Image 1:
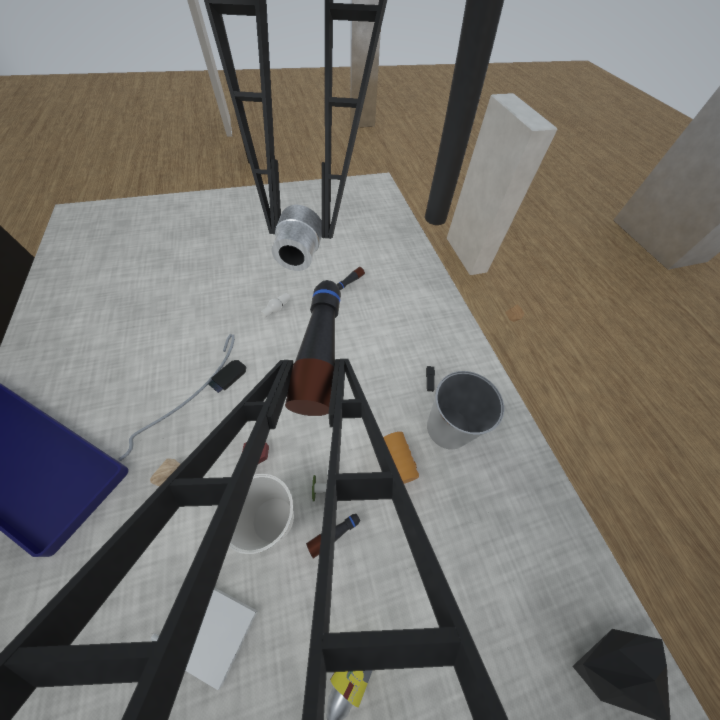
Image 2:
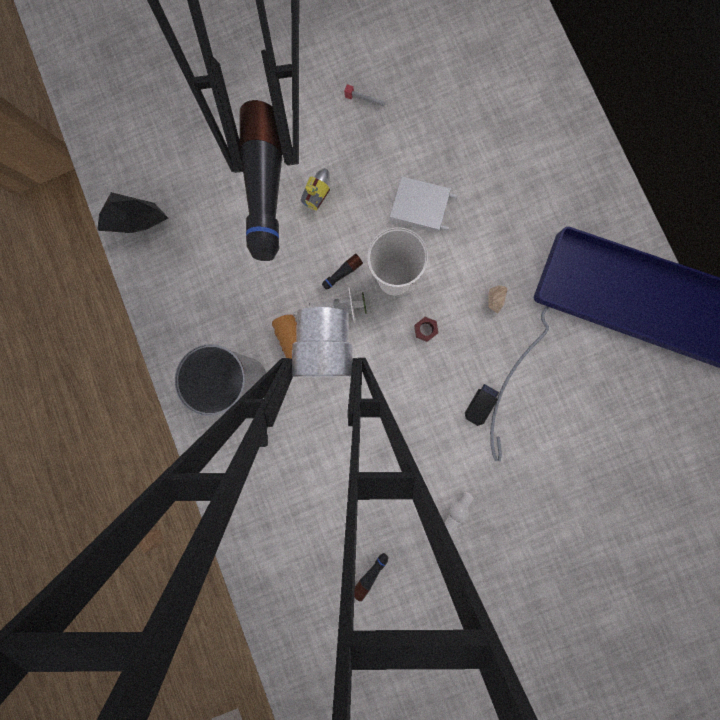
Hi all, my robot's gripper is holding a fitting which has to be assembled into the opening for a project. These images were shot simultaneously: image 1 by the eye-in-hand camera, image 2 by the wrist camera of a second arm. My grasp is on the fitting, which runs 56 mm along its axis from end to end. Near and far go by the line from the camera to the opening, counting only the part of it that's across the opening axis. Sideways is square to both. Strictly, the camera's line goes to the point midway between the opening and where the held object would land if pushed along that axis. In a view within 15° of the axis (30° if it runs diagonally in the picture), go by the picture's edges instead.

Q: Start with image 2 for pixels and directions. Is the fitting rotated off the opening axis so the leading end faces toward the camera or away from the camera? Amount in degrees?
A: 1.2° toward
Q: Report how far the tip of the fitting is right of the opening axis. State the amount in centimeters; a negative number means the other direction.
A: -2.21
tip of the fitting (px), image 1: [328, 286]
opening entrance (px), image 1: [291, 255]
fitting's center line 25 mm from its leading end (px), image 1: [320, 334]
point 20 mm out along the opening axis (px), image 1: [281, 286]
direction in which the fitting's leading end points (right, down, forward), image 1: [0.06, -0.87, 0.50]
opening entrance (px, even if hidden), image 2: [322, 313]
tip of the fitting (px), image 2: [263, 256]
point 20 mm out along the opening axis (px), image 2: [323, 262]
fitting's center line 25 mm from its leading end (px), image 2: [262, 193]
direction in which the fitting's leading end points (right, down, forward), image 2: [0.05, 0.99, -0.09]
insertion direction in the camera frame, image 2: [0.01, 1.00, -0.08]
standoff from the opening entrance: 2.09 cm
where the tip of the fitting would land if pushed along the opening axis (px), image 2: [262, 311]
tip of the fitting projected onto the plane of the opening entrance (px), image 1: [336, 253]
